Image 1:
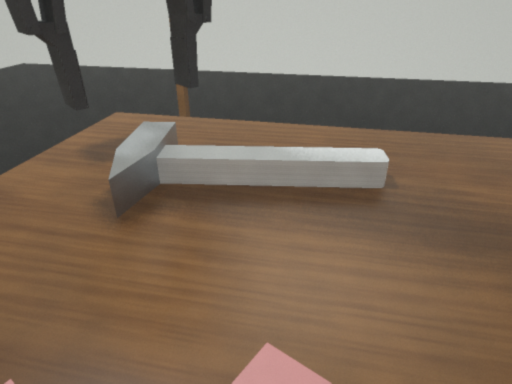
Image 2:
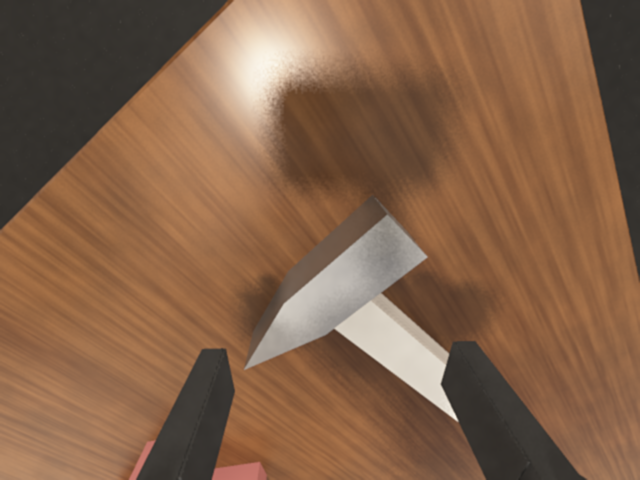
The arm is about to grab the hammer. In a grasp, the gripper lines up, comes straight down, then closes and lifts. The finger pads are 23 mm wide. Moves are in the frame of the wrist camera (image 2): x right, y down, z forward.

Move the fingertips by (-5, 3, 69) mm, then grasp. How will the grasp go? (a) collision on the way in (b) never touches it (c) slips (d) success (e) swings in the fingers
a

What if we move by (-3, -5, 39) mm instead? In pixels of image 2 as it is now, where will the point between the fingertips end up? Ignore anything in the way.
(329, 323)

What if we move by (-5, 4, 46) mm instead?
(323, 335)
